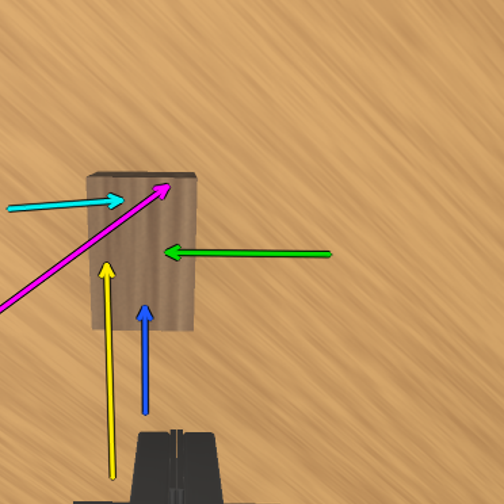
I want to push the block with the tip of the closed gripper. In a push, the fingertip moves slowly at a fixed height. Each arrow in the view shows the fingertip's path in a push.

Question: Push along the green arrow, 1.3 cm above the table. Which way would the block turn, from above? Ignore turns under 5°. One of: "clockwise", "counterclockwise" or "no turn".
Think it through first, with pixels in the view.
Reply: The push goes from [329, 254] to [167, 252].
In the view, it goes mostly left.
The center of mass is at [144, 248]. Projected to the push's height, it's at [143, 252].
The push's line passes through the center of mass.
Pushing left, through the center of mass, slides it with almost no turn.
Answer: no turn
